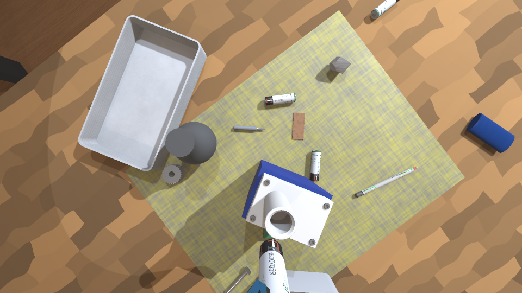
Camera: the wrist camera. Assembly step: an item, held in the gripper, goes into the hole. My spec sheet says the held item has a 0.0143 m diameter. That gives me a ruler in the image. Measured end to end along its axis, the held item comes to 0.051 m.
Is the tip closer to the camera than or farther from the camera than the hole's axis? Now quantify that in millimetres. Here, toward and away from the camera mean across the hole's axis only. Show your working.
Tip at (270, 250), hole at (281, 223)
Gap along the axis ≈ 14.0 mm
Pushed straight in, it lands at (269, 238)
Its miss has a component of 12.9 px farther from the camera
Scale that way ≈ 1.4 px/mm
Offset = 12.9 / 1.4 = 9.2 mm
So: Farther, 9.2 mm
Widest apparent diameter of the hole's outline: 23 px
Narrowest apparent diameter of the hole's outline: 22 px
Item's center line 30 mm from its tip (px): (273, 288)
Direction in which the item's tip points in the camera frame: [0.01, -0.01, 1.00]
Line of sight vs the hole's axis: 24 degrees
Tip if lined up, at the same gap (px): (283, 233)
